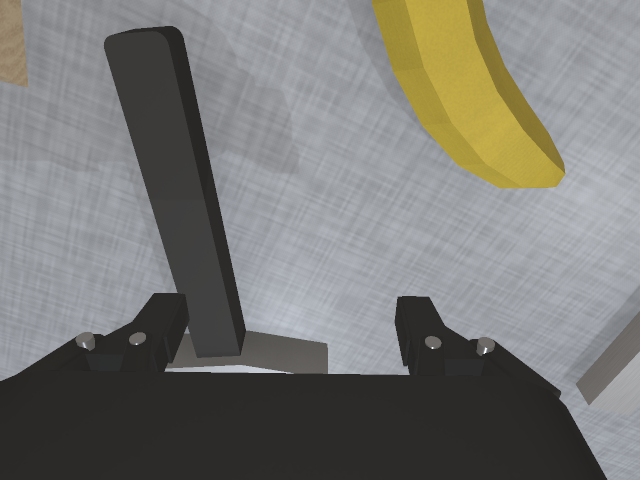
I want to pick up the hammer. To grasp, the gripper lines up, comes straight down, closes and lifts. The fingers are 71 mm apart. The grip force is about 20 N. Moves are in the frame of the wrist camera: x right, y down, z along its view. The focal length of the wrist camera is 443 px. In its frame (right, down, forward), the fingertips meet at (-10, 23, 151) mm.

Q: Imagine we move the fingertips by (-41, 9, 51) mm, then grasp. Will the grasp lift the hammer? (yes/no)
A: no

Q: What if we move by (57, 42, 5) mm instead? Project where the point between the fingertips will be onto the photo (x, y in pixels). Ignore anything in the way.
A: (453, 424)

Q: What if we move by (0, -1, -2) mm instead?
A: (292, 307)
